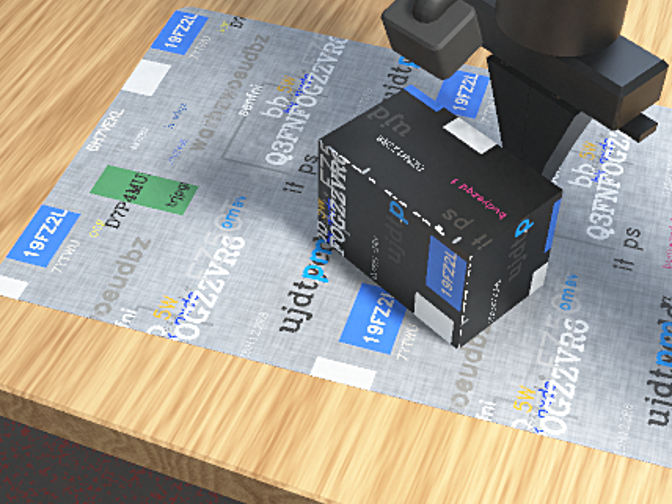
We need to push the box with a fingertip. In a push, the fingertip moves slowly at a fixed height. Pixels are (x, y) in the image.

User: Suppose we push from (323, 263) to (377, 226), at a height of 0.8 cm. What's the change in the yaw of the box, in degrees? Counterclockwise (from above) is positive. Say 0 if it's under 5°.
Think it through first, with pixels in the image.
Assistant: In the image, it goes mostly right.
The center of mass is at (433, 214). Projected to the push's height, it's at (430, 250).
The push's line passes above the center of mass.
Pushing right, above the center of mass, turns it clockwise.
Answer: -16
